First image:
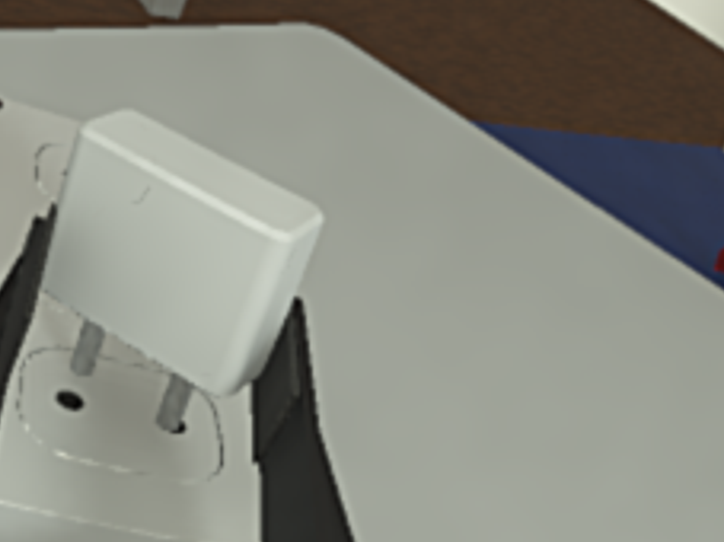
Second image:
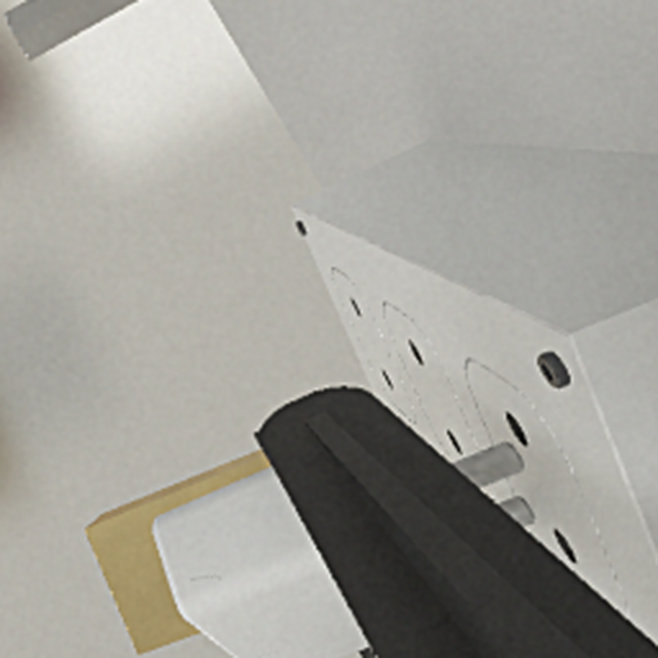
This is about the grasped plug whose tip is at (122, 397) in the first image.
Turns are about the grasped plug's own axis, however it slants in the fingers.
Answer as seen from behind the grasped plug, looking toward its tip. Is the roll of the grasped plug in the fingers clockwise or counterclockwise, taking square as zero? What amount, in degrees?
Clockwise, 32°
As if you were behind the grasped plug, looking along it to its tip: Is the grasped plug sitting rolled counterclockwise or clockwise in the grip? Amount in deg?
Clockwise, 32°
